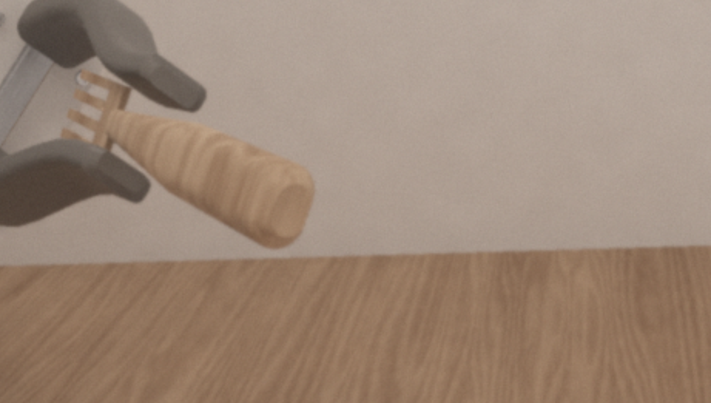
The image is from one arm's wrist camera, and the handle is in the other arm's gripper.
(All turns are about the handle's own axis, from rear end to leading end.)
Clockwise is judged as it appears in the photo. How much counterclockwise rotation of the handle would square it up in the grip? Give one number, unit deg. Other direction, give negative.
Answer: -15
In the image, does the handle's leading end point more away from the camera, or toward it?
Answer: toward
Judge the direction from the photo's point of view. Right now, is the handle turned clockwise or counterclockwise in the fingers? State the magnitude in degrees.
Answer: 15° counterclockwise
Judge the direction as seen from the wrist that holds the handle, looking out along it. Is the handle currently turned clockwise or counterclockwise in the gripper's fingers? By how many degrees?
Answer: 15° clockwise
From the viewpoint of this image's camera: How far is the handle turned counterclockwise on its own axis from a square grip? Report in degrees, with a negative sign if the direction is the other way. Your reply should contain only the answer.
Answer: 15
